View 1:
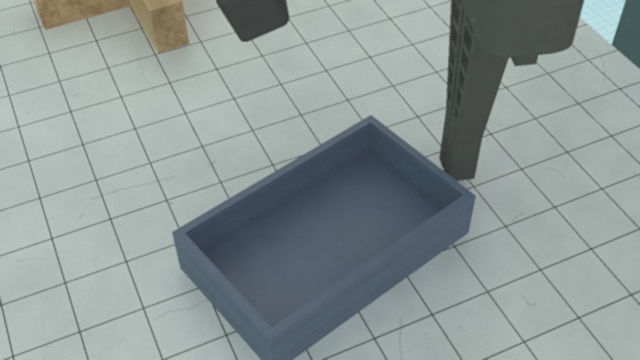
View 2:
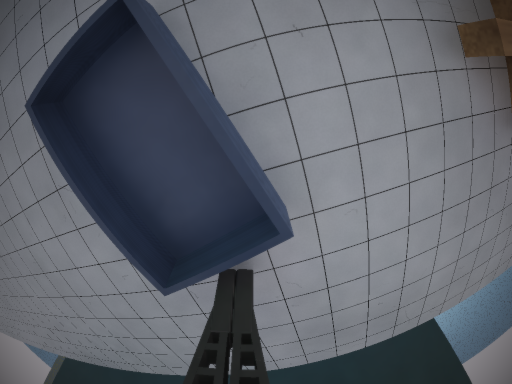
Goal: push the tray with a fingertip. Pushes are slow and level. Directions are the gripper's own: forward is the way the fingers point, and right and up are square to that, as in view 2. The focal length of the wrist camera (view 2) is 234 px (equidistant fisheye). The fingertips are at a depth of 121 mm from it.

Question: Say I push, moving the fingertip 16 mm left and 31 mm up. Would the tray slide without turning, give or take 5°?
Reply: Yes

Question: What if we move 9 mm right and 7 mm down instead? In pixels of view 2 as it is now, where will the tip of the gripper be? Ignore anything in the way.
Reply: [253, 287]

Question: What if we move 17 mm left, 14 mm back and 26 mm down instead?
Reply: [208, 325]

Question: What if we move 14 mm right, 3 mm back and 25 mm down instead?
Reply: [262, 311]

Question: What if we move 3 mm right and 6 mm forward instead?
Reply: [242, 270]
